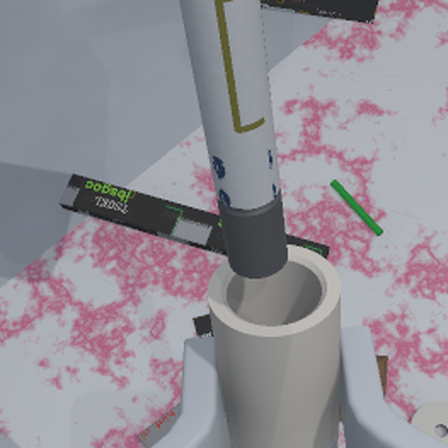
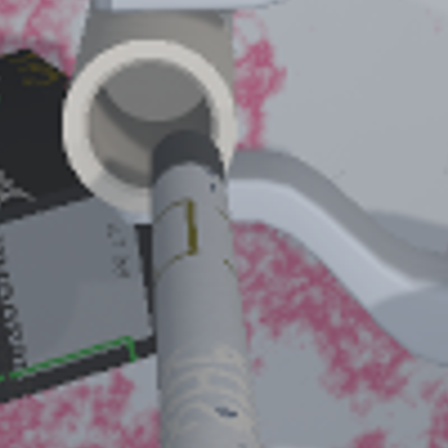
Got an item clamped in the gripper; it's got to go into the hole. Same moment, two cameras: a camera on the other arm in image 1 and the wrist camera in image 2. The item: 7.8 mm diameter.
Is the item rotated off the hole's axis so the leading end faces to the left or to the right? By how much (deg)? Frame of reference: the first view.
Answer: 3° right

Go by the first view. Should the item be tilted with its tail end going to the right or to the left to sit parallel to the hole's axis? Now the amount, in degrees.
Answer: 3° right

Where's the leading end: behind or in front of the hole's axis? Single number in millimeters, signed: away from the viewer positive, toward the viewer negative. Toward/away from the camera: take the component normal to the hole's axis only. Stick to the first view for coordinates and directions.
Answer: -3.9

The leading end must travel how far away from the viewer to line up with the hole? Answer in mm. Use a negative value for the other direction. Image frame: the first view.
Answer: 3.9
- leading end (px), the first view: (259, 262)
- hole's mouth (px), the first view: (273, 287)
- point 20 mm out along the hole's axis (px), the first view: (265, 169)
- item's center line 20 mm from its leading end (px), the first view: (239, 133)
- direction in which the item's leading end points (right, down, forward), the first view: [0.10, 0.64, 0.76]
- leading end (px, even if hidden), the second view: (185, 163)
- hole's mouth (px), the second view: (149, 128)
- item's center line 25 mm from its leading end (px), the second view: (193, 246)
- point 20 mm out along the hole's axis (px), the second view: (144, 180)
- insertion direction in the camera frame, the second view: [0.01, -0.49, 0.87]
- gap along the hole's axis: 8.3 mm
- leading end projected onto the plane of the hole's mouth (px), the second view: (186, 142)
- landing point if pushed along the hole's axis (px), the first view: (262, 308)
